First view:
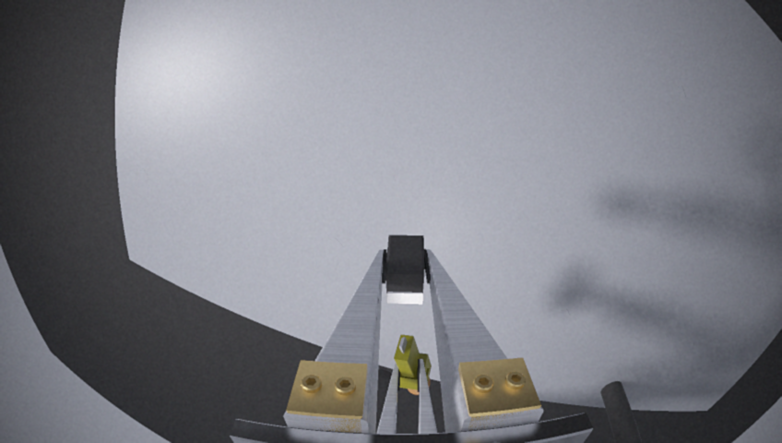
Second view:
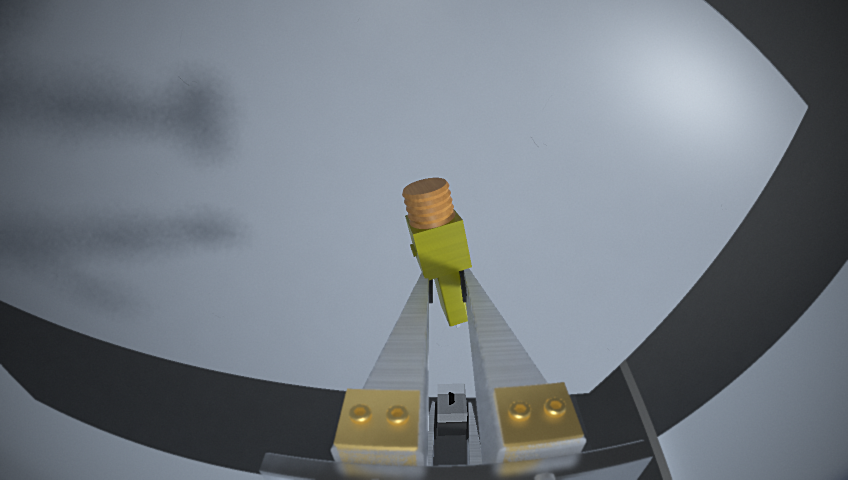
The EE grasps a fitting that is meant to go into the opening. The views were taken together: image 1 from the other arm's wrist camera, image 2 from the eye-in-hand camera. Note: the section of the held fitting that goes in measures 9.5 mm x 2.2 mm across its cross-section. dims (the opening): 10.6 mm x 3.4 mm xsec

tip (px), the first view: (401, 342)
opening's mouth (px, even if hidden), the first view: (405, 283)
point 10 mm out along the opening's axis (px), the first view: (405, 295)
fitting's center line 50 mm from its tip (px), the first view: (414, 372)
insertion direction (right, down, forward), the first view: [-0.02, -0.75, -0.66]
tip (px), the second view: (456, 323)
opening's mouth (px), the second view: (451, 398)
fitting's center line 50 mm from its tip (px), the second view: (436, 234)
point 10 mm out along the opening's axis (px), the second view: (451, 387)
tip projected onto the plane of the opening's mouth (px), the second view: (455, 401)
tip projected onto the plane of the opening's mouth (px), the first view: (401, 287)

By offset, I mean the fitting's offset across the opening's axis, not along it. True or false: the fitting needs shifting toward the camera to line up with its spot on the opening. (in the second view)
False

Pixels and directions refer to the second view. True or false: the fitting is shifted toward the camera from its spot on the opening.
True

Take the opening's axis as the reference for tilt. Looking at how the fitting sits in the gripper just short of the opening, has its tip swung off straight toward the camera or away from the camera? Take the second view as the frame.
Its tip has swung 3° away from the camera.

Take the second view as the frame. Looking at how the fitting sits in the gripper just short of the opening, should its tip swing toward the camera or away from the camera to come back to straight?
Its tip should swing 3° toward the camera.

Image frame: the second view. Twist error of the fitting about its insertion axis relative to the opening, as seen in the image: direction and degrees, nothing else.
counterclockwise 12°

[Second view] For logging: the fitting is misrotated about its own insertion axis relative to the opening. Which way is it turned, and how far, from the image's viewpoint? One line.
counterclockwise 12 degrees

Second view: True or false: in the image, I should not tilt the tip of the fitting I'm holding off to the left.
False

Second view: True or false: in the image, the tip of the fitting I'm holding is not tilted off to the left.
True

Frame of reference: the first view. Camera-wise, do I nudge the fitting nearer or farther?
farther

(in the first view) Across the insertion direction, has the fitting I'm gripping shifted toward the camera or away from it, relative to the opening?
It has shifted toward the camera.

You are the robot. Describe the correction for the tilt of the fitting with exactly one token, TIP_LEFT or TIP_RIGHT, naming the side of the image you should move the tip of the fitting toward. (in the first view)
TIP_RIGHT

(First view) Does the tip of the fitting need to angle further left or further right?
Further right
